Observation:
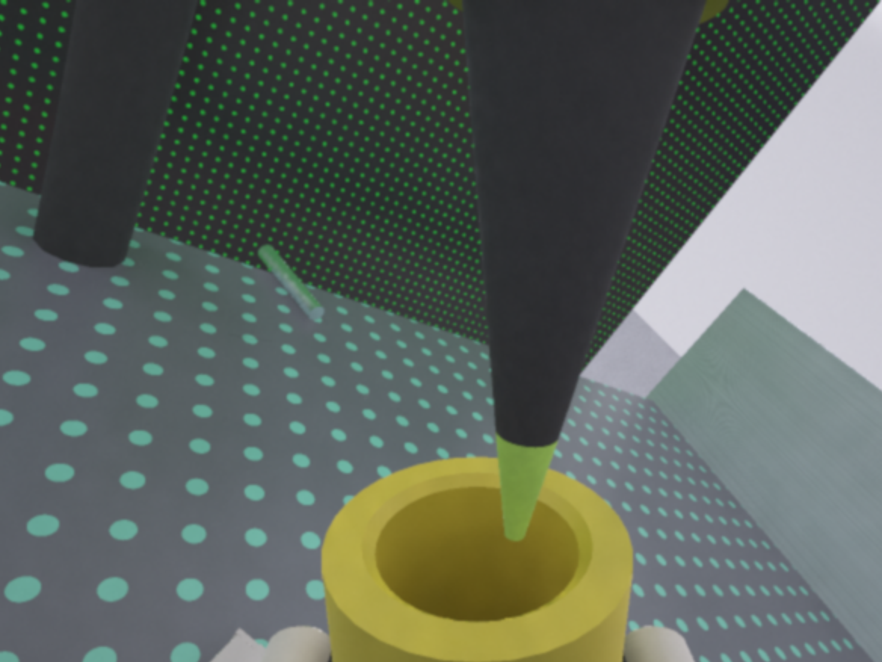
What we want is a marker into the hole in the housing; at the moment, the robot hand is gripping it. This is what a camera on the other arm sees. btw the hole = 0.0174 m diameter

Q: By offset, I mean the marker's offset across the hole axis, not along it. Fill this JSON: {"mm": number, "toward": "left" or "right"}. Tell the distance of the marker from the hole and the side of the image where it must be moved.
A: {"mm": 3, "toward": "left"}
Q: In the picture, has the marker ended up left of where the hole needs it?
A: No
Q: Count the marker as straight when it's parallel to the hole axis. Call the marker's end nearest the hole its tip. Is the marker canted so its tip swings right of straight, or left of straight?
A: Left
